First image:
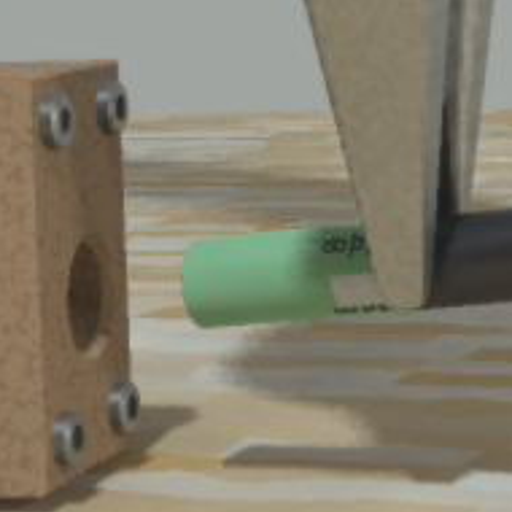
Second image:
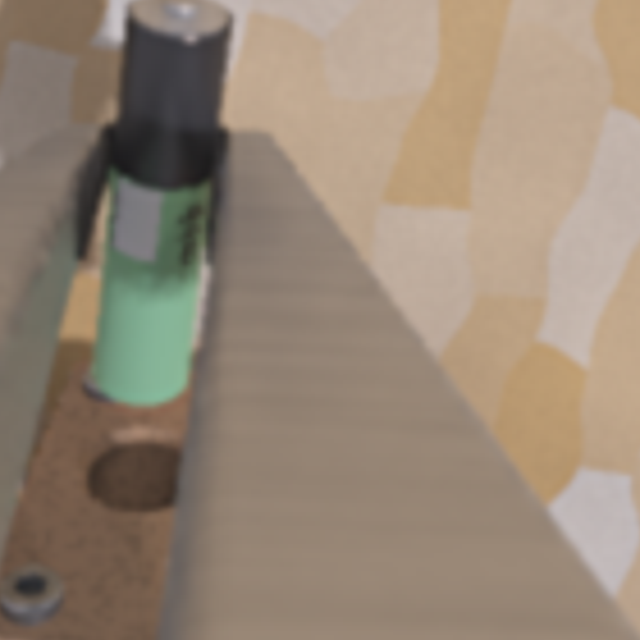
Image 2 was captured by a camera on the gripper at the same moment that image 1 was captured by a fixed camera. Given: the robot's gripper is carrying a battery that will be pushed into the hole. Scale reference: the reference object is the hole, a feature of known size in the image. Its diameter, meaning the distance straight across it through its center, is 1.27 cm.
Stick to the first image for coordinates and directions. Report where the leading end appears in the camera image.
[199, 283]

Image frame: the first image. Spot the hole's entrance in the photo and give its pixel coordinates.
[91, 296]

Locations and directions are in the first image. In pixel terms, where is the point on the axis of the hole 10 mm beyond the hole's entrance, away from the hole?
[172, 295]

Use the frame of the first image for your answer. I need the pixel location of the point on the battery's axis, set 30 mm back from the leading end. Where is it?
[439, 261]

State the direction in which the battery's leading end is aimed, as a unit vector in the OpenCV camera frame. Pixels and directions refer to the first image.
[-0.94, 0.12, 0.32]

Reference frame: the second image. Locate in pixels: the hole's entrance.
[141, 468]

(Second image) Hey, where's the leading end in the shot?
[139, 374]

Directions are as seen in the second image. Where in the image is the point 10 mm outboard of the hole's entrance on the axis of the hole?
[142, 392]

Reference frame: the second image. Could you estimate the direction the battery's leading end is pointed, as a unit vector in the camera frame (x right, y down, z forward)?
[-0.12, 0.90, 0.42]

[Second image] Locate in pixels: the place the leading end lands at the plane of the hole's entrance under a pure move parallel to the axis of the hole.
[139, 476]

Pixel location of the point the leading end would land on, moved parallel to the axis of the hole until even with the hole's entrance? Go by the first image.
[90, 284]

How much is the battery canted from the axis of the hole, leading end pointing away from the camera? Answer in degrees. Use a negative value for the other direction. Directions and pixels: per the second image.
7

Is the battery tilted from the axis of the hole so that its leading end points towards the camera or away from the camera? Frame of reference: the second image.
away

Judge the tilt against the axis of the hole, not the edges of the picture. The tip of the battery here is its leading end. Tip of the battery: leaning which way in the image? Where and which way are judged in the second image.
Left

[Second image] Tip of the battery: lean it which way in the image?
Right

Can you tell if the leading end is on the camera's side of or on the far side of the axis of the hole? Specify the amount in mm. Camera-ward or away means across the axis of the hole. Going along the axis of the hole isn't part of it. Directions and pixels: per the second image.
camera's side, 1.4 mm

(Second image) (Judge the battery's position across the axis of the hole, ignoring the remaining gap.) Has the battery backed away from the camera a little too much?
No

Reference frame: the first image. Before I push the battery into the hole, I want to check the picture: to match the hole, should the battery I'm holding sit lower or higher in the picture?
lower

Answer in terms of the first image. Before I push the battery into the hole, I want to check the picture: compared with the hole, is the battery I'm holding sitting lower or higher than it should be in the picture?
higher
